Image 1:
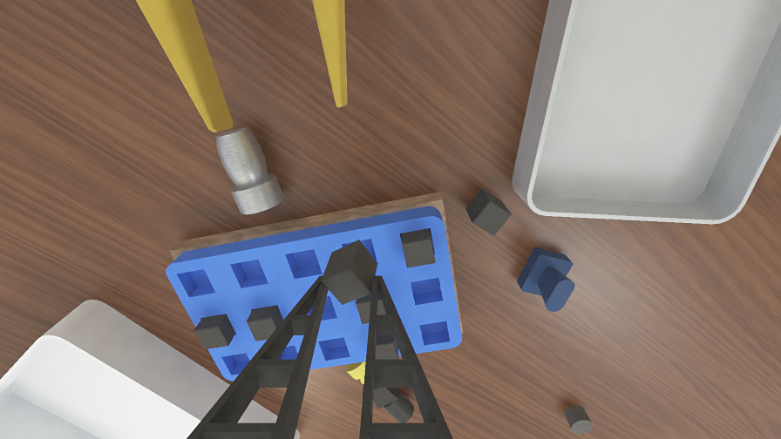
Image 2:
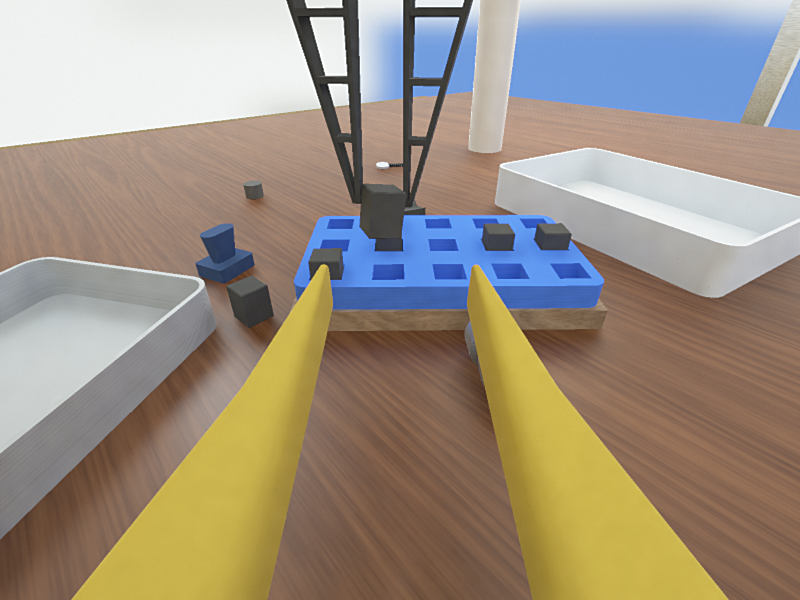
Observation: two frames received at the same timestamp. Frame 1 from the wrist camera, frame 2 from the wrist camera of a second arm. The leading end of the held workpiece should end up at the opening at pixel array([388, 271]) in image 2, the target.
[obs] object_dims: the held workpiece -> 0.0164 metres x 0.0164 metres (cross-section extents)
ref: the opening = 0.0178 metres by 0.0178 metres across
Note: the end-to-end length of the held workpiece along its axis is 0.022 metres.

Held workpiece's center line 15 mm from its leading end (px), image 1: [349, 277]
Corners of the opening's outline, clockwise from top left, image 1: [341, 244], [371, 238], [377, 264], [349, 269]
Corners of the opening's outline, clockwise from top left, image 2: [373, 264], [403, 264], [404, 279], [372, 279]
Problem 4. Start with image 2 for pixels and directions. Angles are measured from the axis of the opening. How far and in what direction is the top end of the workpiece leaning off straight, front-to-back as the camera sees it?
5° away from the camera
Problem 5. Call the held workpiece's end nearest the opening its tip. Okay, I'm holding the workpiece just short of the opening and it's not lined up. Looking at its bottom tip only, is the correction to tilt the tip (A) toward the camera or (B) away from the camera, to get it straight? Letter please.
B
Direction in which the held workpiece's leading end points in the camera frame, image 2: [-0.12, 0.88, 0.46]
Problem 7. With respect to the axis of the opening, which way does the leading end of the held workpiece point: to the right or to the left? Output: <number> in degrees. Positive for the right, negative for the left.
-7
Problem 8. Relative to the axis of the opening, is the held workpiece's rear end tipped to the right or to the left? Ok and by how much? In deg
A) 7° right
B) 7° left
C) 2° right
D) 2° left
A
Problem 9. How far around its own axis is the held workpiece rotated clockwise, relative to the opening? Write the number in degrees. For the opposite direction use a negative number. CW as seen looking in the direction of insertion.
-20
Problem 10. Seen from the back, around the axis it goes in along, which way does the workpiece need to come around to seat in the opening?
Clockwise
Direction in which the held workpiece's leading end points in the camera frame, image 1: [0.09, -0.52, 0.85]
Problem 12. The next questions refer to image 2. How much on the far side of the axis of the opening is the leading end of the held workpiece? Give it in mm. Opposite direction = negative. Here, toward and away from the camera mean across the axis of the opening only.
-16.0
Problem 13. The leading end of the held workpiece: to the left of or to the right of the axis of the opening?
Left
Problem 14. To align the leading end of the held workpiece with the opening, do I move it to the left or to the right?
Right
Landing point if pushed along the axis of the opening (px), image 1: [359, 229]
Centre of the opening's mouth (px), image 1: [360, 254]
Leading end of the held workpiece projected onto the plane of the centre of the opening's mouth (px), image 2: [381, 286]
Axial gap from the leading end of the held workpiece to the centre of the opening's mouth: 30.8 mm
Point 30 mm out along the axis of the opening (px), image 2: [387, 221]
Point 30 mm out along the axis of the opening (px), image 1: [355, 284]
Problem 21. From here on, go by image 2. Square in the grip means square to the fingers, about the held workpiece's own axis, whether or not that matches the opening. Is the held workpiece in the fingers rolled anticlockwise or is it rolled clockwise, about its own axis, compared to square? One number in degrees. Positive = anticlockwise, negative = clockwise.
31
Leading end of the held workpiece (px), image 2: [379, 233]
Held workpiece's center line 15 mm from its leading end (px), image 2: [382, 203]
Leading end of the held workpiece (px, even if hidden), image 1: [355, 257]
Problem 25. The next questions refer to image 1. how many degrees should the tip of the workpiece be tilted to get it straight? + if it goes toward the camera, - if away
-8°
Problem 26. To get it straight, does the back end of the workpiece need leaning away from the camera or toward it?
Toward the camera
